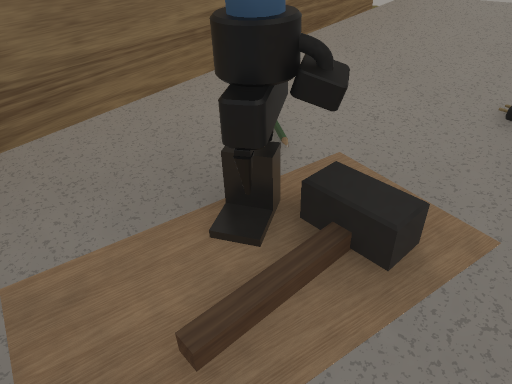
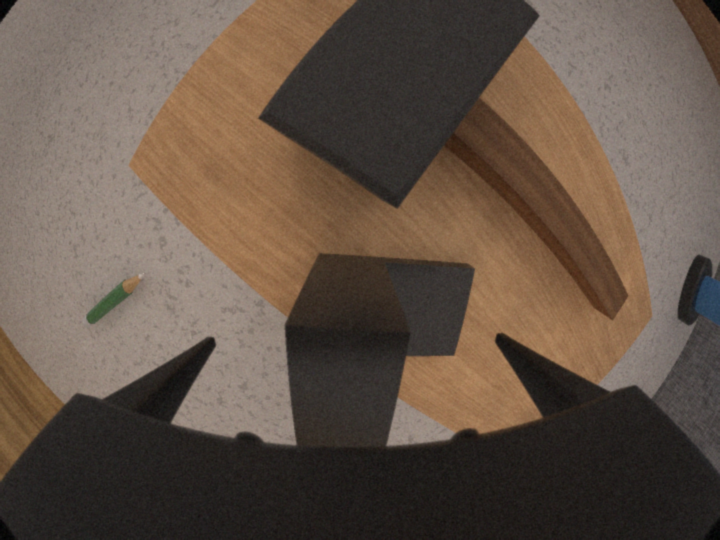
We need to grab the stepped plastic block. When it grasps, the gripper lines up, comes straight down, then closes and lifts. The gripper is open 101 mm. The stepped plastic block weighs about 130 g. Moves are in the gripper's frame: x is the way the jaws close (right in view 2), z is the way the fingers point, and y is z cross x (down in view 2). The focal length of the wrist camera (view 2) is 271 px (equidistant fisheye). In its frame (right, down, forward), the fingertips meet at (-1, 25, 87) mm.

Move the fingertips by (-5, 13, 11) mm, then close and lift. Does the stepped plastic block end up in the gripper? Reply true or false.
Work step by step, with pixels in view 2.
Open fingertips: (223, 351) and (466, 350)
Their height above the table: 43 mm
Way in: clear.
The fingers overlap it by 29 mm from their tips.
Width at the pads: 31 mm
Once gripped, the pads press on it about 5° from head-on.
Weight: about 130 g
Center of mass: (360, 334), 8 mm horizontally from the middle of where it's gripped
The pads can hold that.
Answer: true
